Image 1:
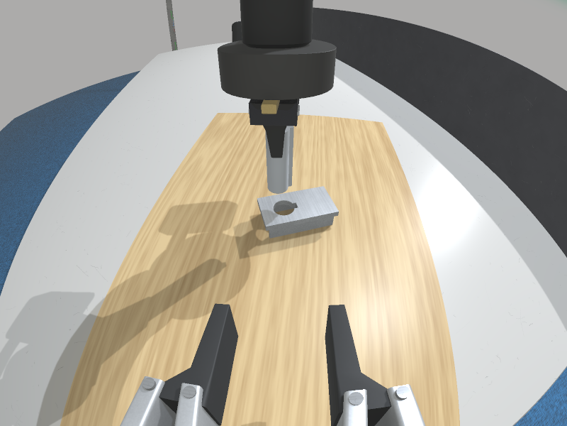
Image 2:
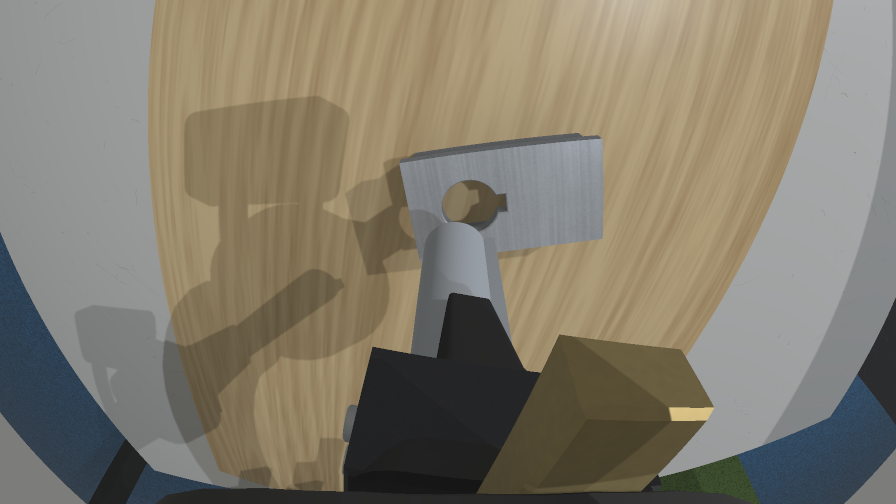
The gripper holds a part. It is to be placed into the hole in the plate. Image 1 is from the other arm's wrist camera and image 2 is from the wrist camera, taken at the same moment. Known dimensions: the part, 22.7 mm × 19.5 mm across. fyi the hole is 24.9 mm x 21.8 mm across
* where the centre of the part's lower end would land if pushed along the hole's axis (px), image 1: (278, 209)
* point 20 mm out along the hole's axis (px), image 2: (471, 229)
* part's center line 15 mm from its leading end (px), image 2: (454, 275)
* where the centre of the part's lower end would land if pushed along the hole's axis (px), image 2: (455, 212)
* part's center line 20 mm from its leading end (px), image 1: (277, 169)
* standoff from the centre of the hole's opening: 30 mm
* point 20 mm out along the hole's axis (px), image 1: (283, 192)

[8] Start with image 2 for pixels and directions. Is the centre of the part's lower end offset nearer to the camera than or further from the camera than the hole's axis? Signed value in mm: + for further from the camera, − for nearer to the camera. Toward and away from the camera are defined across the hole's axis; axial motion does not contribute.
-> 2

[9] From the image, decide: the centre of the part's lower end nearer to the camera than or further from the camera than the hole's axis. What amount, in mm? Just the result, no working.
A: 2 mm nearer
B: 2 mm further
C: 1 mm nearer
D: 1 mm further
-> B
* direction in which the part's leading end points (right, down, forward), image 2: [0.02, -0.51, 0.86]
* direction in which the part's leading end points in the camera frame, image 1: [-0.01, 0.68, 0.74]
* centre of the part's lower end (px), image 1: (277, 186)
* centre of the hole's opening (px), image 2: (470, 207)

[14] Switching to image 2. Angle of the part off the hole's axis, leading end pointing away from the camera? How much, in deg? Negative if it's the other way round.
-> -2

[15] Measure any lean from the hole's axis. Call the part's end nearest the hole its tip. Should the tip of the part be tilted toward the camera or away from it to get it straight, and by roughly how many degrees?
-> Away from the camera, 2°
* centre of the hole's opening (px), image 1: (283, 207)
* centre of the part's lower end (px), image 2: (454, 249)

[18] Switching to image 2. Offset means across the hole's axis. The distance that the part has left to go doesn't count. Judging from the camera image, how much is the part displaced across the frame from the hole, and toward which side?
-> 6 mm toward the left

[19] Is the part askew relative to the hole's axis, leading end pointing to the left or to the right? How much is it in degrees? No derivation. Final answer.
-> 0 degrees
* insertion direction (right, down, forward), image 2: [0.02, -0.48, 0.88]

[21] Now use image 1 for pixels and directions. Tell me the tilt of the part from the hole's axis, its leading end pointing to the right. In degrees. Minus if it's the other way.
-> -1
